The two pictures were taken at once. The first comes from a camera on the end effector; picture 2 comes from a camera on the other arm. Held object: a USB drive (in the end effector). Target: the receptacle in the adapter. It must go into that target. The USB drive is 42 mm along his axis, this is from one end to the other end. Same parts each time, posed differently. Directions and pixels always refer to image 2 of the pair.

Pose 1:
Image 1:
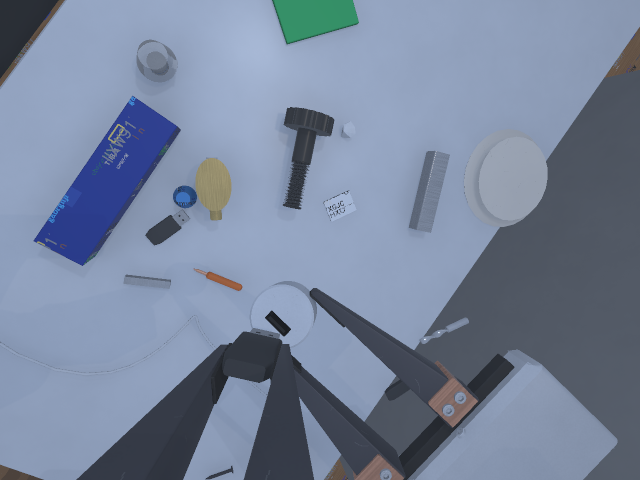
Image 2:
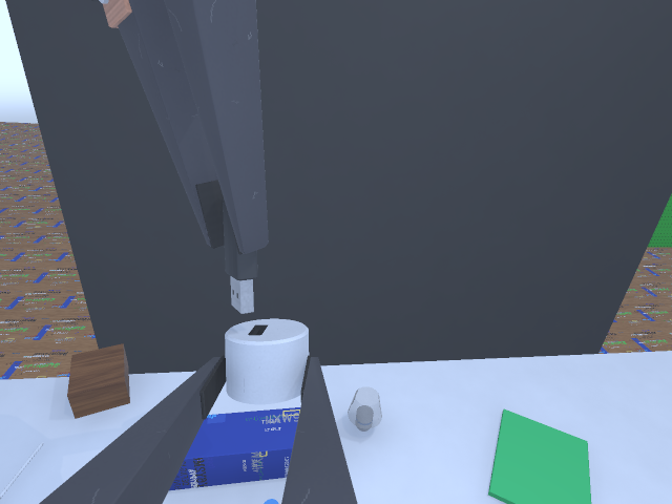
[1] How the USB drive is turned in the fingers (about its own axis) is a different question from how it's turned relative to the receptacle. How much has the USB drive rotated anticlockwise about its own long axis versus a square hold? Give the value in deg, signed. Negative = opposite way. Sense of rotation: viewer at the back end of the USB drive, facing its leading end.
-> -13
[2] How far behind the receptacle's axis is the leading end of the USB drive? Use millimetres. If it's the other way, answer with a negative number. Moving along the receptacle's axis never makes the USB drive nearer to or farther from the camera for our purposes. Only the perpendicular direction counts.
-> 1.6
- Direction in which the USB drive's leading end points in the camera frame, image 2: [0.00, 0.99, 0.15]
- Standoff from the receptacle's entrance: 7.5 mm

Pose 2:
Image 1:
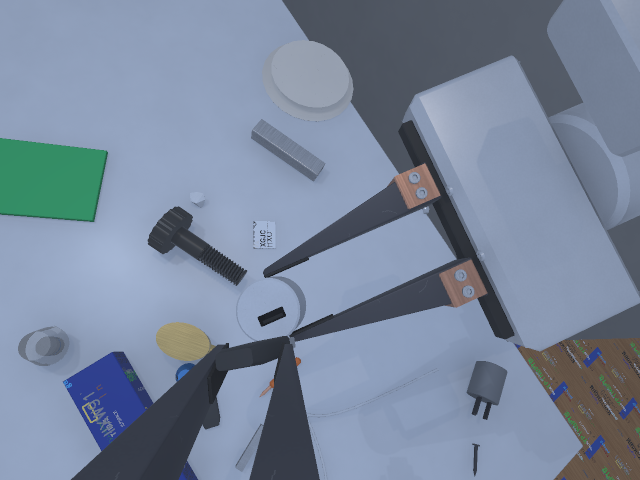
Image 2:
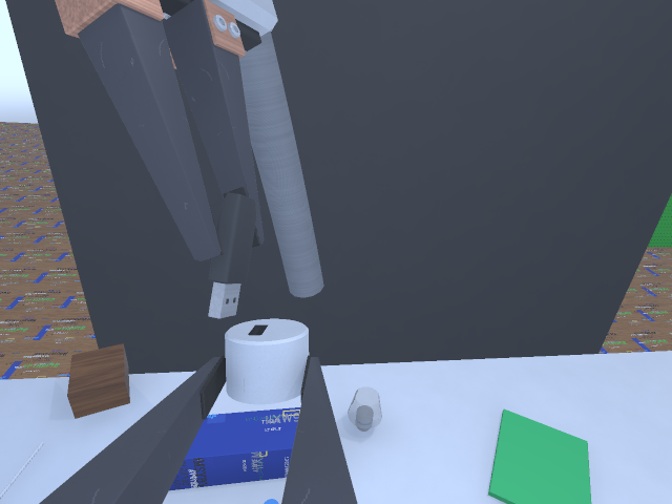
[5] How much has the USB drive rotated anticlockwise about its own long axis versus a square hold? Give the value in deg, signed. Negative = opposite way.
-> 11
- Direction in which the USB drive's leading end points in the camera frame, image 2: [-0.15, 0.99, -0.03]
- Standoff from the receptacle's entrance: 5.2 mm
